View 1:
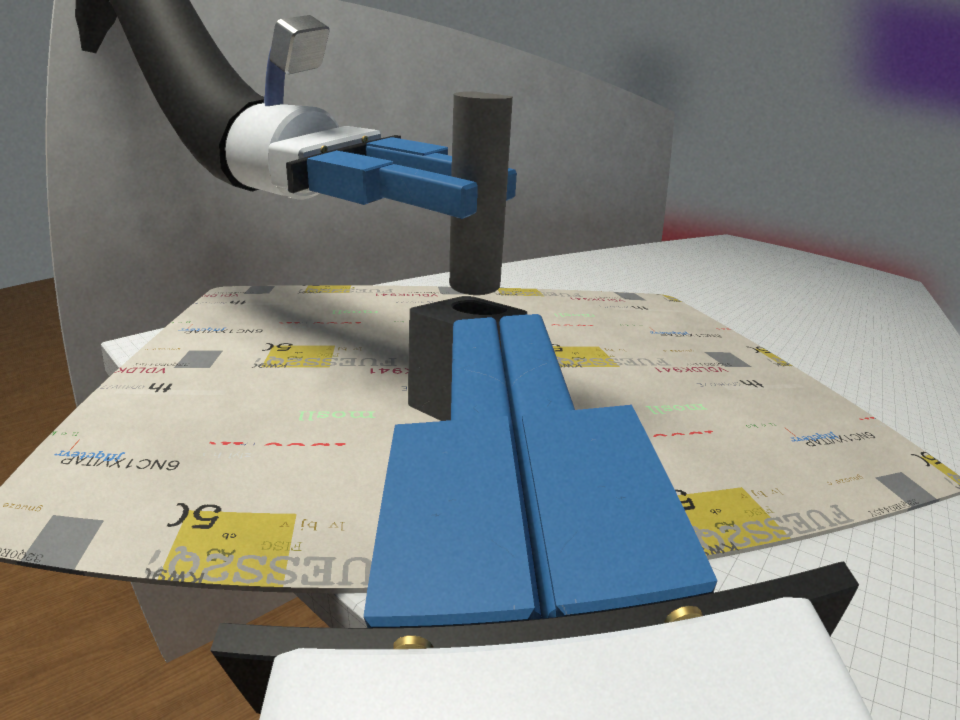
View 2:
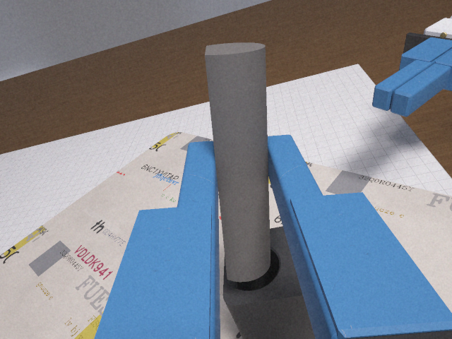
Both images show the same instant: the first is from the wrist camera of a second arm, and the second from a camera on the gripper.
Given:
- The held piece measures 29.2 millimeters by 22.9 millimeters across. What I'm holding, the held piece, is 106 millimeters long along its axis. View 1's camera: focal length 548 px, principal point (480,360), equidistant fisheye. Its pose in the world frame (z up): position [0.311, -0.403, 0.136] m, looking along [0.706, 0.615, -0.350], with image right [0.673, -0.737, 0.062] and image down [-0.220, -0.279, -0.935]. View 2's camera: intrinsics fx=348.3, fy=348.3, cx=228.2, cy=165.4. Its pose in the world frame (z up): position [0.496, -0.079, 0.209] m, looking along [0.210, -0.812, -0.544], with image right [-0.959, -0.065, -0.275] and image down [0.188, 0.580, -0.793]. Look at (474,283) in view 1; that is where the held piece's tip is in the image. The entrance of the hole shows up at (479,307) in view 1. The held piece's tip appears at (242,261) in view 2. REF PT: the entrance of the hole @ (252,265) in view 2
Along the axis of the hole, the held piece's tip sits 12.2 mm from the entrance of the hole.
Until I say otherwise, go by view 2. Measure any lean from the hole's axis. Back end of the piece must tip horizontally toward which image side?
Left
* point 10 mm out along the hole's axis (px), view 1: (480,289)
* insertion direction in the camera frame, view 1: [-0.06, 0.93, 0.35]
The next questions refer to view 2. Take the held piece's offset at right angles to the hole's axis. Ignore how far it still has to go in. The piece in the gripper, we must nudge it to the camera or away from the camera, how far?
Away from the camera, 5.4 mm.
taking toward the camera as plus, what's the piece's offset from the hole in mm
+5.4 mm
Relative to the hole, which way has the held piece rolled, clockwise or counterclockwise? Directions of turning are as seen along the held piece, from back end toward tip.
counterclockwise
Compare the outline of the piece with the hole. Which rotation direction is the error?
Counterclockwise
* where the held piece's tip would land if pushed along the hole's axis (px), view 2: (248,275)
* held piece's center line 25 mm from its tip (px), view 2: (239,221)
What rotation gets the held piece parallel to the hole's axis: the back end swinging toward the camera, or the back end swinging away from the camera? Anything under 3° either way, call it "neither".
toward
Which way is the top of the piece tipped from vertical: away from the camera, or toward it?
away
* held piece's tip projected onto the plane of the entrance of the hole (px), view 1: (473,304)
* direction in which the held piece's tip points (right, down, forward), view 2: [0.07, 0.89, 0.45]
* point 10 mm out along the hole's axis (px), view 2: (247,253)
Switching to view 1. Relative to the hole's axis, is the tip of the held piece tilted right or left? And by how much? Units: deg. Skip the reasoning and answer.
1° right
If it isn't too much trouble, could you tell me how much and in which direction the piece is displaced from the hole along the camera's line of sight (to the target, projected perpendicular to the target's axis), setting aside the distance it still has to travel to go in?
5.9 mm away from the camera
